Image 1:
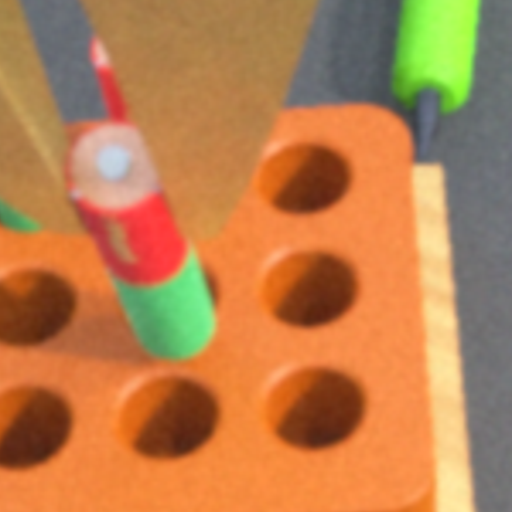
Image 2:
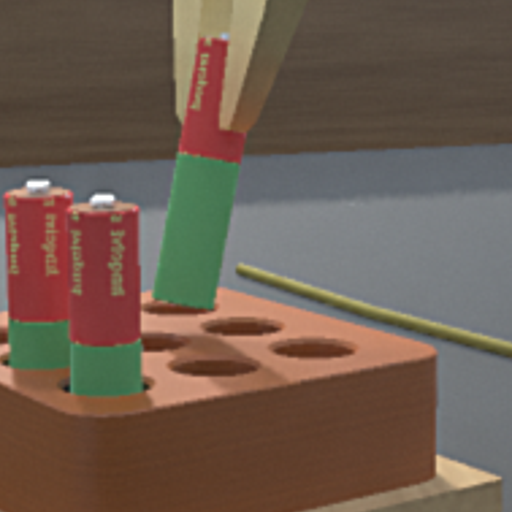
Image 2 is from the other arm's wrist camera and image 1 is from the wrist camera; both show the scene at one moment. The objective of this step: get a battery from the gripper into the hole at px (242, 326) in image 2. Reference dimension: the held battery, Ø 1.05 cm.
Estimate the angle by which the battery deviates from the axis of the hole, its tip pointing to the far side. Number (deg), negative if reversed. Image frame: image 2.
-9

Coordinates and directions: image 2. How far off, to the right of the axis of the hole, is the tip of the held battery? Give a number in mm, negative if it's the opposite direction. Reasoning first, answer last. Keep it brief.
Tip at (182, 305), hole at (242, 326)
Gap along the axis ≈ 4.8 mm
Pushed straight in, it lands at (182, 333)
Its miss has a component of 59.7 px left
Scale that way ≈ 6.0 px/mm
Offset = 59.7 / 6.0 = 10.0 mm
Answer: -10.0

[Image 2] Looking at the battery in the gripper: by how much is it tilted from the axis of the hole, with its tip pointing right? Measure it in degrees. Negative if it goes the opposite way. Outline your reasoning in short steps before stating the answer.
Tip at (182, 305)
30 mm back along its center line: (215, 126)
If it were straight, that would be at (180, 124)
The difference has a component of 35.0 px right
At about 6.12 px/mm, that's 35.0 / 6.12 = 5.7 mm
Its top leans asin(5.7 / 30) = 11° that way, so its tip points left
Answer: -11

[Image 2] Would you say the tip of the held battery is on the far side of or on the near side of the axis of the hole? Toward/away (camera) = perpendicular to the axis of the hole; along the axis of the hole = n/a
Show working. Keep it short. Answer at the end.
Image 2: tip at (182, 305), hole at (242, 326)
Image 1: tip at (174, 323), hole at (167, 414)
Let g be the gap along the axis, d the offset away from image 2's camera, and s the offset to the right in image 2
s ≈ -9.9 mm
In image 2 it looks 3.6 mm out along the axis: 0.98 g + 0.22 d = 3.6
In image 1 it looks 11.0 mm out along the axis: 0.55 g - 0.63 d - 0.55 s = 11.0
Solving: g = 4.7 mm, d = -4.7 mm
Answer: Near side
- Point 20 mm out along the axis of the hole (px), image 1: (139, 324)
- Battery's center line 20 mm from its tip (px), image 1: (150, 261)
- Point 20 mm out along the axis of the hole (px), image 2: (241, 208)
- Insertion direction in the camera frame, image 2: [0.02, 0.99, 0.16]
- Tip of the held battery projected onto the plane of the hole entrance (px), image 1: (180, 344)
